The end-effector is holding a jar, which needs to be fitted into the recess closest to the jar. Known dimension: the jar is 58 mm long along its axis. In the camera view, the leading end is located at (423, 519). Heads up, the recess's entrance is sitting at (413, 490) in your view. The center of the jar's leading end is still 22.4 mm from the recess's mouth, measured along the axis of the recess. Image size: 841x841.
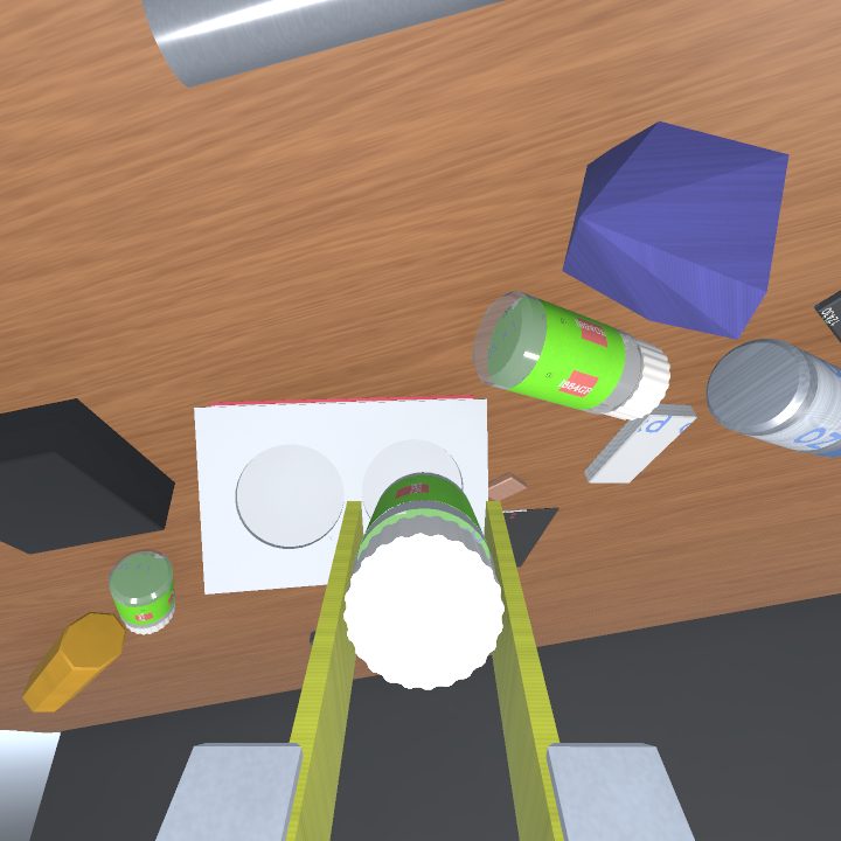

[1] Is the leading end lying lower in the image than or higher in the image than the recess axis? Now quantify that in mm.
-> Lower, 4 mm
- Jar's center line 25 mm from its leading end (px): (423, 547)
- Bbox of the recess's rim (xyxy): [362, 439, 463, 540]
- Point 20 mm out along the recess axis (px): (422, 504)
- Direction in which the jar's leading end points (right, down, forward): [0.01, -0.06, 1.00]
